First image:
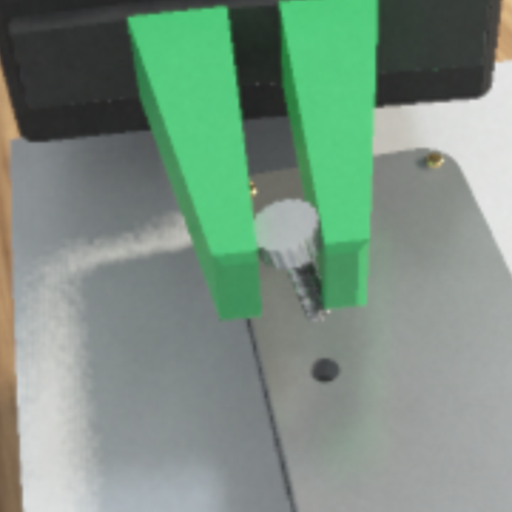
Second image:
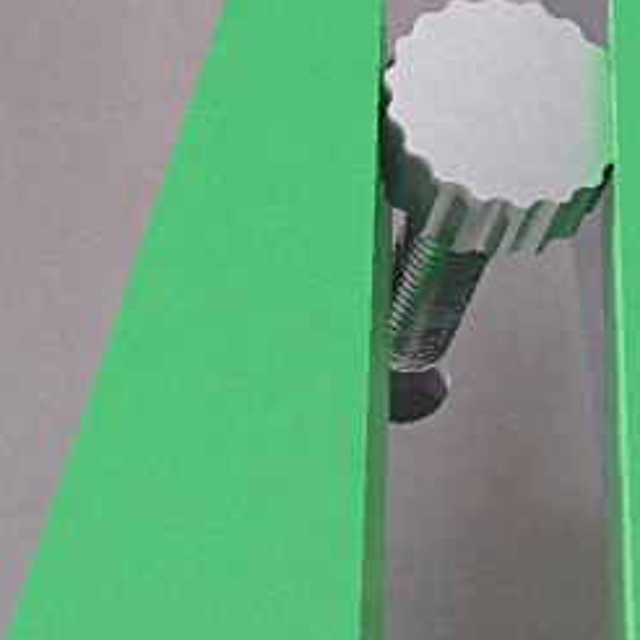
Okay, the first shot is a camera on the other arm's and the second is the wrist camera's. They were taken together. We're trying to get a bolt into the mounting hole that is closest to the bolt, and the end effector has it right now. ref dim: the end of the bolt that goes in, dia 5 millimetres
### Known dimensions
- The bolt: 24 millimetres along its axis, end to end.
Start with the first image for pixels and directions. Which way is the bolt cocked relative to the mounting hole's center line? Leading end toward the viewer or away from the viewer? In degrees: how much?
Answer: 1° away
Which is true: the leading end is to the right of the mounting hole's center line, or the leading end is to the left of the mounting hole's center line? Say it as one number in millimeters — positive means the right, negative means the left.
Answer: -1.2
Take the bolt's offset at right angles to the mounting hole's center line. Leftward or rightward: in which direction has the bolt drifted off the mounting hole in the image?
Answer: Leftward
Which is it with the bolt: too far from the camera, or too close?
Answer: Too far from the camera, 4.1 mm.
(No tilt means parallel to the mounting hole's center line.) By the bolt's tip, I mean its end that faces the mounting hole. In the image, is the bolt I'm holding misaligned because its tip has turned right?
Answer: Yes
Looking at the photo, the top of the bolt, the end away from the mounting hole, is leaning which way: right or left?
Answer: left
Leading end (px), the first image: (318, 310)
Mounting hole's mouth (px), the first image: (324, 370)
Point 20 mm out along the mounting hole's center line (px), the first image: (324, 303)
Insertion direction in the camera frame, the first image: [0.06, 0.68, 0.73]
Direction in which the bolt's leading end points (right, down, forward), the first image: [0.29, 0.65, 0.70]
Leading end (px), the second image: (405, 334)
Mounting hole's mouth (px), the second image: (402, 381)
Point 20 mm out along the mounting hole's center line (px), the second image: (390, 202)
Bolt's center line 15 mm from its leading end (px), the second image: (466, 195)
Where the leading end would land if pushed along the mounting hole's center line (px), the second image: (412, 442)
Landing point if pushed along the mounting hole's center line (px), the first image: (318, 353)
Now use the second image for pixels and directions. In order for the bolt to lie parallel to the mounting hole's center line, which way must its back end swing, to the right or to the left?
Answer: Left
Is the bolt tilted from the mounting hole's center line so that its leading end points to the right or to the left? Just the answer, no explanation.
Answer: Left
